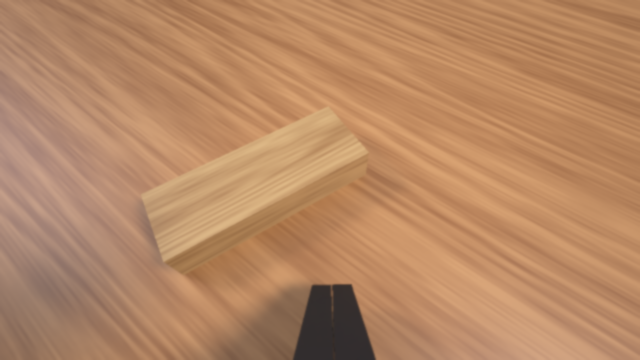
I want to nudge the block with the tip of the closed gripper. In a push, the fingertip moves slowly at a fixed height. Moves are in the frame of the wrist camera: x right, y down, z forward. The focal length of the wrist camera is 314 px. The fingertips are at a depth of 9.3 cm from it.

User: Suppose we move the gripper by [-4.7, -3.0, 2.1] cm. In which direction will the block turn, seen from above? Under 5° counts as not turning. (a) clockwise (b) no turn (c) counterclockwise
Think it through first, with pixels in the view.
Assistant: The push goes from [332, 302] to [199, 195].
In the view, it goes mostly left.
The center of mass is at [261, 183].
The push's line passes below the center of mass.
Pushing left, below the center of mass, turns it clockwise.
Answer: a
